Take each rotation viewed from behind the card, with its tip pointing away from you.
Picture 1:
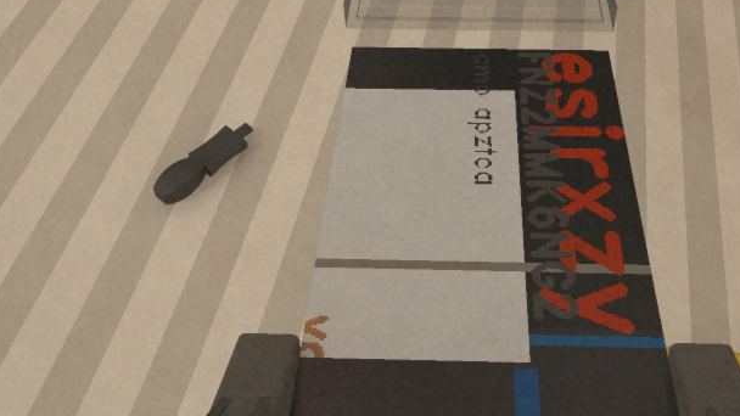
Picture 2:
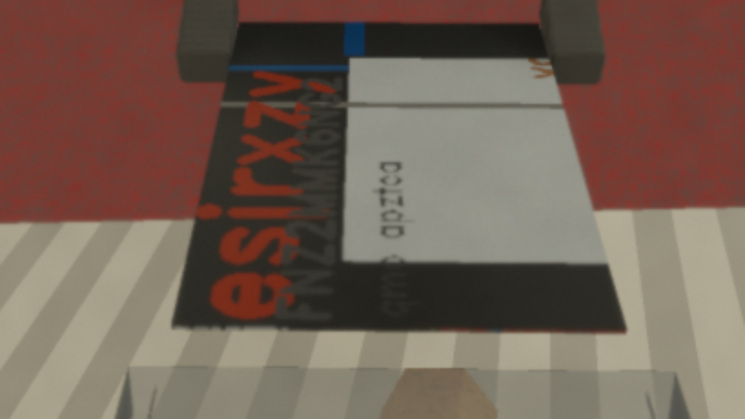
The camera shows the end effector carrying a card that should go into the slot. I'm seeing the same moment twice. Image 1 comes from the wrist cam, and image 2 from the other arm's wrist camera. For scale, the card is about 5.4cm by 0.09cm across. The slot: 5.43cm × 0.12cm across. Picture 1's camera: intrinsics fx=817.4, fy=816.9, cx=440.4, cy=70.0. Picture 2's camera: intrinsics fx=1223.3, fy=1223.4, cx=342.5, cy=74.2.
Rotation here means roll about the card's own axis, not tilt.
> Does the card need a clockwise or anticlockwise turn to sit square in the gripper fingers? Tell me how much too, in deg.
0°
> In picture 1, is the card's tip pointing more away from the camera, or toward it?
Away
